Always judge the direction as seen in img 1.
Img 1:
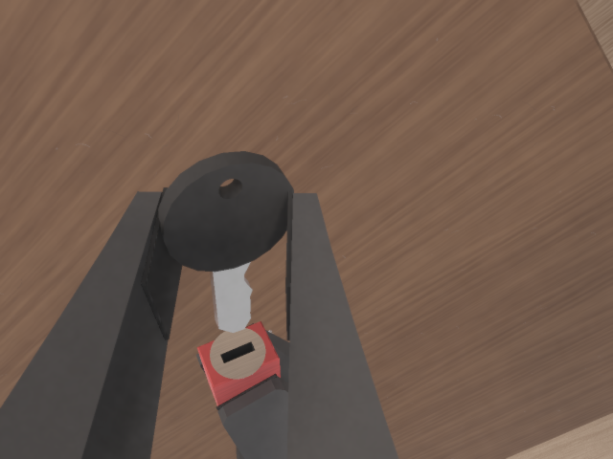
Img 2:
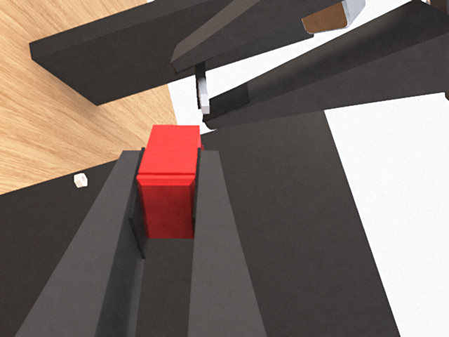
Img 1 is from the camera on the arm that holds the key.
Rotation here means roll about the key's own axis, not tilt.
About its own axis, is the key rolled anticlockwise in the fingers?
yes

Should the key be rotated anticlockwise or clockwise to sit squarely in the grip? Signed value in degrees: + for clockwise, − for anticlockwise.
25
